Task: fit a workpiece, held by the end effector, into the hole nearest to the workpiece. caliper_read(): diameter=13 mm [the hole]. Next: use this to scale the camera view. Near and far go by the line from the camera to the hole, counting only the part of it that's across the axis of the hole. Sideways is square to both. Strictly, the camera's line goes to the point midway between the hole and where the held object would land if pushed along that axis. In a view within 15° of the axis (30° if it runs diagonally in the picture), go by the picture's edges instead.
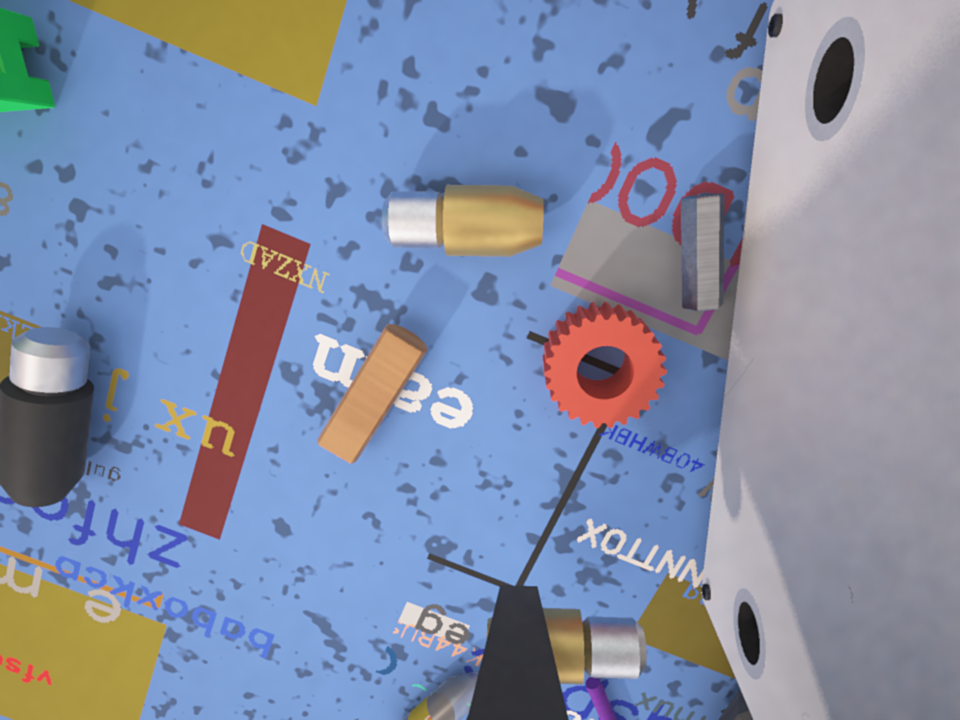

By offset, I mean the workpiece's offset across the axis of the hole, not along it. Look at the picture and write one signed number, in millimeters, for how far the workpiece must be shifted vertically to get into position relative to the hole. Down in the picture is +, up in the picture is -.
-3.9 mm
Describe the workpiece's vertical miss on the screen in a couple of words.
Too far down
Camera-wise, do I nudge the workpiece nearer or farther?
nearer
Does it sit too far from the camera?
Yes.
